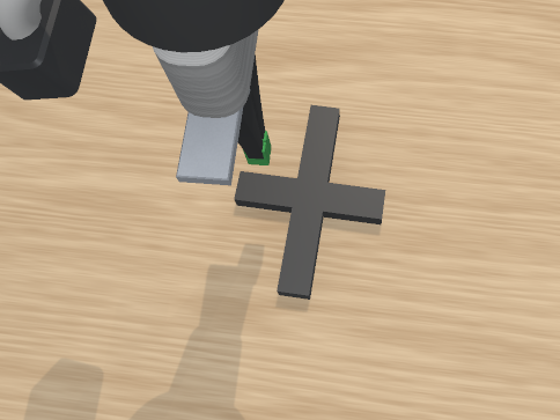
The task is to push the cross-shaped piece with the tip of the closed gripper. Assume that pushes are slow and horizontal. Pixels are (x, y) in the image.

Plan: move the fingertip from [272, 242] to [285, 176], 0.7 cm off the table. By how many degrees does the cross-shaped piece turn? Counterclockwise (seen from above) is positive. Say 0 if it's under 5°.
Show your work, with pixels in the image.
In the image, it goes mostly up.
The center of mass is at [310, 197].
The push's line passes left of the center of mass.
Pushing up, left of the center of mass, turns it clockwise.
Answer: -23
